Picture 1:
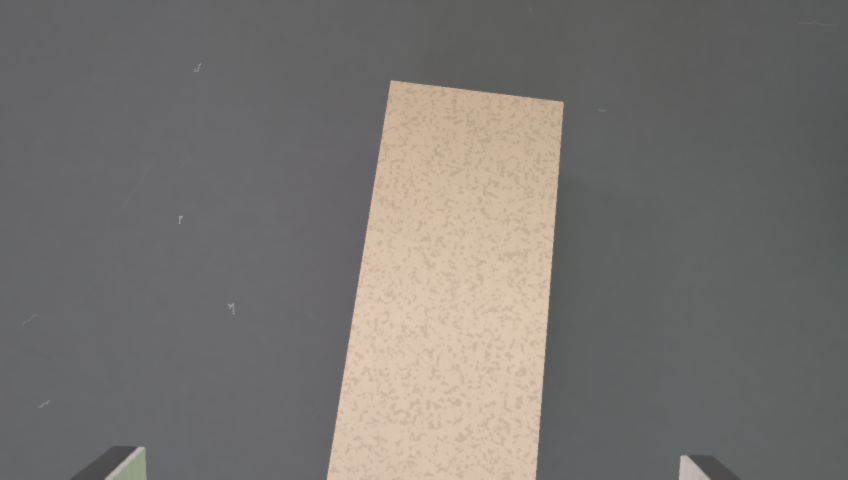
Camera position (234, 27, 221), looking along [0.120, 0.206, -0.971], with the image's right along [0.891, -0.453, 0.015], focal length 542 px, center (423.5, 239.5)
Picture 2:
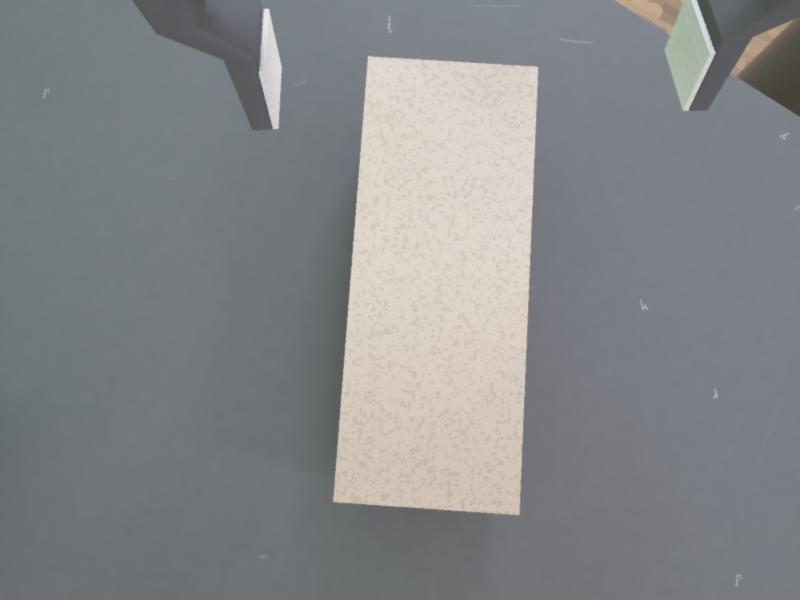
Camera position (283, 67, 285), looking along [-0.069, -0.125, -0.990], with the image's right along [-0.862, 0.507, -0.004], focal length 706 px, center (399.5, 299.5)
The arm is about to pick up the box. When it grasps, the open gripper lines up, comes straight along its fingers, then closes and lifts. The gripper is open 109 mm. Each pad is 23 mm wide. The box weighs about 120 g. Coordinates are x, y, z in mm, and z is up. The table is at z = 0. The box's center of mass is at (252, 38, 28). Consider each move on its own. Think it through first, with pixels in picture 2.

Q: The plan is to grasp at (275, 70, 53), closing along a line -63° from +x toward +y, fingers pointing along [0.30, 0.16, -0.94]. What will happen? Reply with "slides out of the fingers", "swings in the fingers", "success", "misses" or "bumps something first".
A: Open fingertips: (289, 307) and (573, 488)
Their height above the table: 53 mm
Way in: clear.
The fingers overlap it by 8 mm from their tips.
They meet a corner or a slope.
That's too steep for friction to hold.
Answer: slides out of the fingers

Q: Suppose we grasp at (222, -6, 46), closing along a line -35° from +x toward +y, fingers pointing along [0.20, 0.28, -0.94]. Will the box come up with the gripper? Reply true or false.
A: Open fingertips: (293, 120) and (601, 143)
Their height above the table: 46 mm
Way in: clear.
The fingers overlap it by 16 mm from their tips.
Width at the pads: 58 mm
Once gripped, the pads press on it head-on.
Weight: about 120 g
Center of mass: (436, 288)
The pads can hold that.
Answer: true

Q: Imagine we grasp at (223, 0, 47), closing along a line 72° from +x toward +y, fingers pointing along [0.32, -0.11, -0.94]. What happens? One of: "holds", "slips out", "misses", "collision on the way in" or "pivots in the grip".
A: Open fingertips: (421, 6) and (489, 298)
Their height above the table: 47 mm
Way in: a finger hits the box at (528, 286).
Answer: collision on the way in
